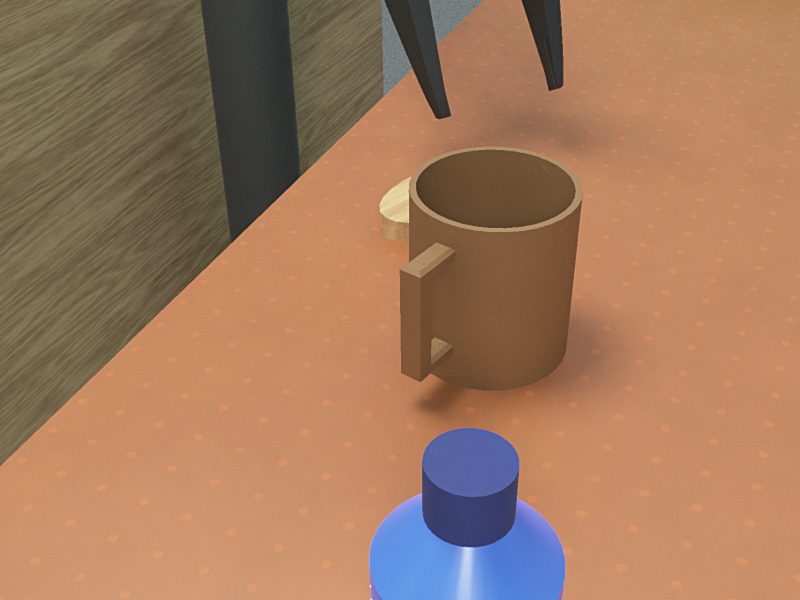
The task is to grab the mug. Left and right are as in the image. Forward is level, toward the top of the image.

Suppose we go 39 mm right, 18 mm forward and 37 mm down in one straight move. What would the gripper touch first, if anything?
Nothing
